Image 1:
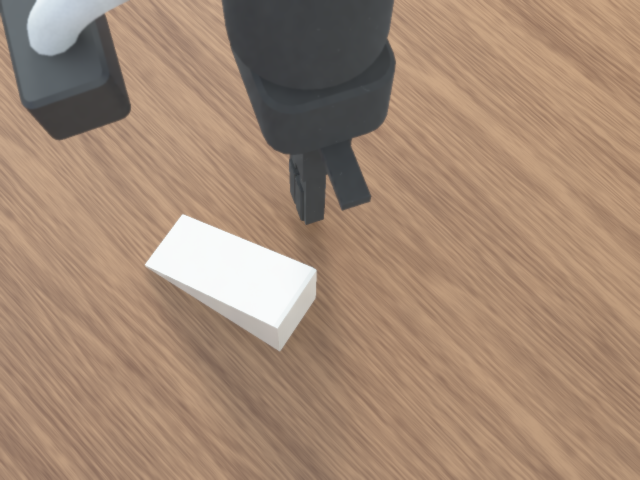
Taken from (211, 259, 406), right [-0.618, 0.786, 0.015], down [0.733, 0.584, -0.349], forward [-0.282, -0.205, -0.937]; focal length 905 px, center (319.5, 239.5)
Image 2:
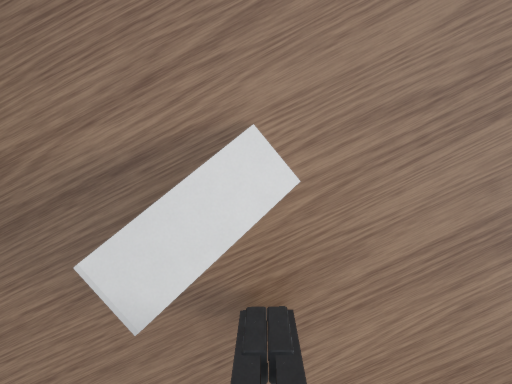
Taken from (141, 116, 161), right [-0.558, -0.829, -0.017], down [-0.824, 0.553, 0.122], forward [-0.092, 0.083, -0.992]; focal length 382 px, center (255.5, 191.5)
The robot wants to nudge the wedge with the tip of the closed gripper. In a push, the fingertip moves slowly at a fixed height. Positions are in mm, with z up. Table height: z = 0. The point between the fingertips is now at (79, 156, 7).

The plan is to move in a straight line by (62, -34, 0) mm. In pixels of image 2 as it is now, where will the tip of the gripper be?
(250, 152)

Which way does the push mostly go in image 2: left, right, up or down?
up

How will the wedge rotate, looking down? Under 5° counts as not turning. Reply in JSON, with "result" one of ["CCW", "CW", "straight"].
{"result": "CCW"}
